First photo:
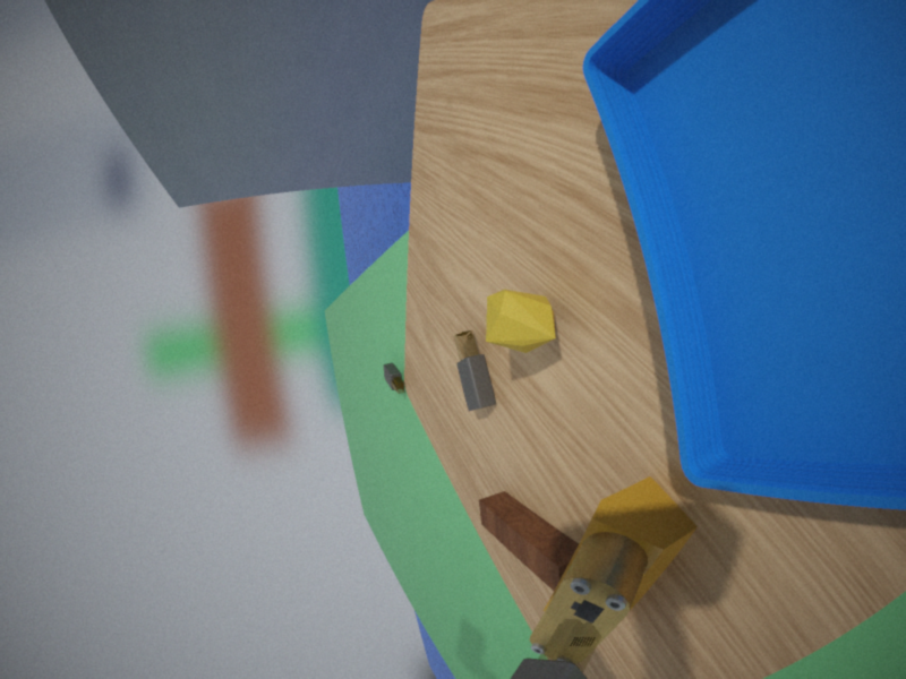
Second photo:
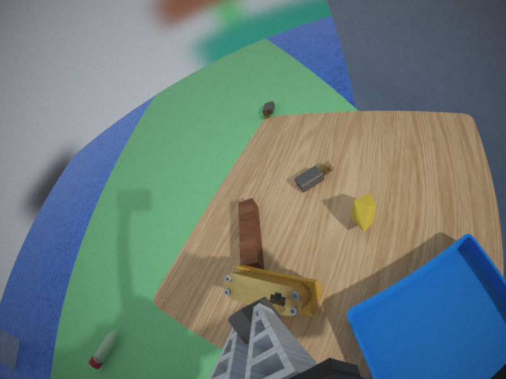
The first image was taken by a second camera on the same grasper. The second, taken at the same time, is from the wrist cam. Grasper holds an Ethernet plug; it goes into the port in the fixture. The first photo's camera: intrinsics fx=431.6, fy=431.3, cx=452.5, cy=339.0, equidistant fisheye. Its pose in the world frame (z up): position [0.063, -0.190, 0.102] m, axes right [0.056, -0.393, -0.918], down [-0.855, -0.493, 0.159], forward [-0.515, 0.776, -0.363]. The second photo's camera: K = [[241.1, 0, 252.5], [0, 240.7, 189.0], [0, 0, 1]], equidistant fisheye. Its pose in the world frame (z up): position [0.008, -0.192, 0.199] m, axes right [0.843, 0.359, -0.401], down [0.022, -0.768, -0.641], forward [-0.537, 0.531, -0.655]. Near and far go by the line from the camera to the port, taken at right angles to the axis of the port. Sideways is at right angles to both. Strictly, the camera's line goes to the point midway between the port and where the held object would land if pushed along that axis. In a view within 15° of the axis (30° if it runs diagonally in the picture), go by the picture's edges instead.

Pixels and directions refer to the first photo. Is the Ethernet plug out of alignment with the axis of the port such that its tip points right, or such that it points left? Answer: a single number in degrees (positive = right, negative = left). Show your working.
Tip at [580, 629]
10 mm back along its center line: [565, 656]
If it were straight, that would be at [565, 657]
The difference has a component of 0.6 px left
At about 3.53 px/mm, that's 0.6 / 3.53 = 0.2 mm
Its back end leans asin(0.2 / 10) = 1° that way, so its tip points right
Answer: 1
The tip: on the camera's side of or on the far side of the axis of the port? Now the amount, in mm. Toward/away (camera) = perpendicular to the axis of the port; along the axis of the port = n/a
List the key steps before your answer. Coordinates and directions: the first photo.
The first photo: tip at [580, 629], port at [588, 612]
The second photo: tip at [277, 305], port at [277, 300]
Let g be the gap along the axis, d the offset away from the first photo's camera, and s the offset to the right in the first photo
s ≈ 0.3 mm
In the first photo it looks 5.6 mm out along the axis: 0.88 g + 0.48 d = 5.6
In the second photo it looks 3.1 mm across the axis (down is positive): -0.6 d + 0.8 s = 3.1
Solving: g = 9.0 mm, d = -4.8 mm
Answer: Camera's side, 4.8 mm
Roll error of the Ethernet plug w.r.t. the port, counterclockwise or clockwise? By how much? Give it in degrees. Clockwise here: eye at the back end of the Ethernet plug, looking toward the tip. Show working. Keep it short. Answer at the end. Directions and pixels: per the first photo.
Across its tip, its midline runs from [564, 629] to [597, 629]
Matched to the port, that would run from [574, 636] to [587, 621]
So it's rolled about 42° clockwise
Answer: Clockwise, 42 degrees
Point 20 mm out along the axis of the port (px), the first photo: [560, 664]
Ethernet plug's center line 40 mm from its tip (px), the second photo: [246, 325]
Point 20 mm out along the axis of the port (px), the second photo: [263, 308]
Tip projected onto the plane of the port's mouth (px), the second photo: [283, 301]
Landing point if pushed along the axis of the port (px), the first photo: [592, 605]
